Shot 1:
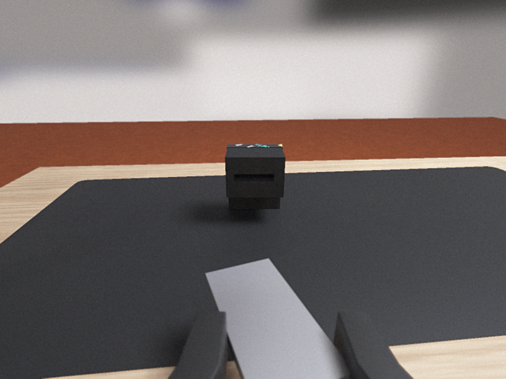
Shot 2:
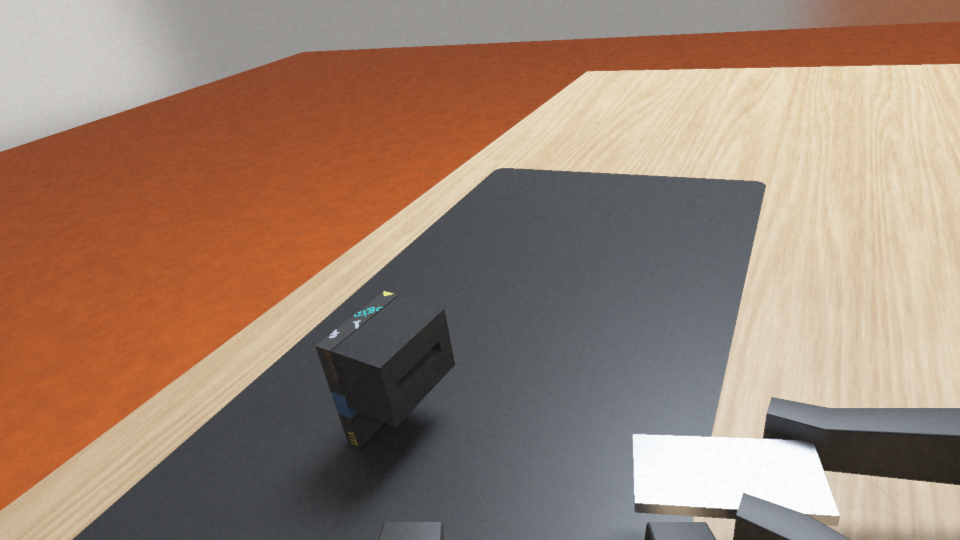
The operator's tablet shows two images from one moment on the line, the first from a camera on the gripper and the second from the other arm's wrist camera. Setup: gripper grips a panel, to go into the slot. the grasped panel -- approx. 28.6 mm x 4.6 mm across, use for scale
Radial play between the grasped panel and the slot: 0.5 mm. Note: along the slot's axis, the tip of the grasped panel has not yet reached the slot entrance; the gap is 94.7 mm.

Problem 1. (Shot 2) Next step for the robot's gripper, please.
Swing the panel's tail end 17° down in the image and 13° toward the camera, pivoting on its tip. Shift the panel 11 mm up in the image. Then guide it straight in.
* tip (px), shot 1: (238,269)
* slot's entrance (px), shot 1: (253,177)
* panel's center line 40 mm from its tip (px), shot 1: (279,344)
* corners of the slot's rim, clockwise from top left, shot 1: (233,173), (274,173), (274,181), (233,181)
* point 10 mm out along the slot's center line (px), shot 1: (254,182)
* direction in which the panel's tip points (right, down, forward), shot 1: [-0.36, -0.34, 0.87]
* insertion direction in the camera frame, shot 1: [0.00, -0.39, 0.92]
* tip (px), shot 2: (633,471)
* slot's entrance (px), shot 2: (419,366)
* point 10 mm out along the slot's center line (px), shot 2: (438,373)
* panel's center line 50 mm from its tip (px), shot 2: (799,479)
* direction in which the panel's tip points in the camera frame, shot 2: [-0.97, 0.03, 0.24]
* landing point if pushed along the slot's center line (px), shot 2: (411,391)
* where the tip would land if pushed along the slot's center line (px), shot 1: (243,186)
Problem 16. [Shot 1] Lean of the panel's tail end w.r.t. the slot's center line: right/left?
right
